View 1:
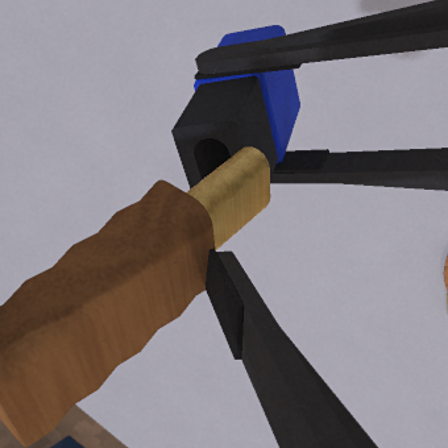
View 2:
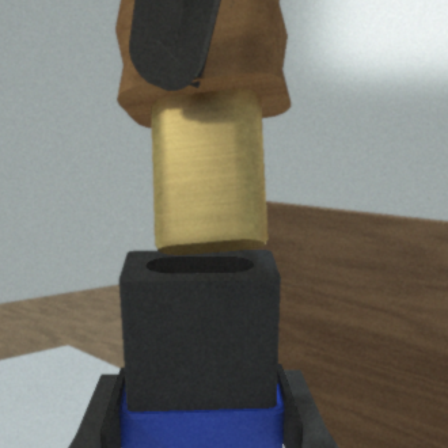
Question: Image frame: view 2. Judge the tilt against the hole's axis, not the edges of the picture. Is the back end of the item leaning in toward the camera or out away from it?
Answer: away
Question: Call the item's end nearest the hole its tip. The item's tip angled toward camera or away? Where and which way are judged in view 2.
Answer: toward
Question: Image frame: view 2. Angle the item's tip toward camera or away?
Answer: away
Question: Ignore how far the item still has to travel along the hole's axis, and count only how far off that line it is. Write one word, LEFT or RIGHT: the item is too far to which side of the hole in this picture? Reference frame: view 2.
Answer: RIGHT
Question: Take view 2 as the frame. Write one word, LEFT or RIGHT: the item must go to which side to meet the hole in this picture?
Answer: LEFT
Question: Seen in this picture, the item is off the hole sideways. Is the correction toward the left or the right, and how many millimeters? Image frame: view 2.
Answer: Toward the left, 1.9 mm
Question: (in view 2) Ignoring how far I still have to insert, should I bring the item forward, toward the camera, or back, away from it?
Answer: I should bring it back.
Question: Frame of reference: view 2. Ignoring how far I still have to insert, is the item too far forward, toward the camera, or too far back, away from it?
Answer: It's too far forward.
